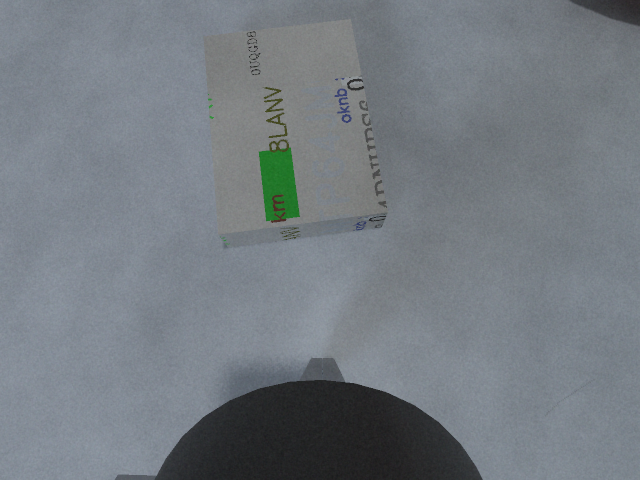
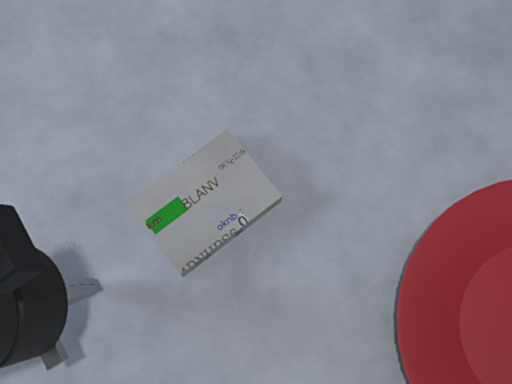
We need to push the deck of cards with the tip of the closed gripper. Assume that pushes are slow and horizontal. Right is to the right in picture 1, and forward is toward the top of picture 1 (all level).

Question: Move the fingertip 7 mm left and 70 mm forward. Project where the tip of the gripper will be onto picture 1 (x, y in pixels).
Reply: (305, 188)

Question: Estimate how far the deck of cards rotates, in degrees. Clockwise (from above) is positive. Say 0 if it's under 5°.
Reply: 0

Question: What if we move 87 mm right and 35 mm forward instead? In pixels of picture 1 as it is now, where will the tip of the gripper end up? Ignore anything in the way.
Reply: (549, 272)

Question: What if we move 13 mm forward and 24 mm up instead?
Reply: (322, 325)
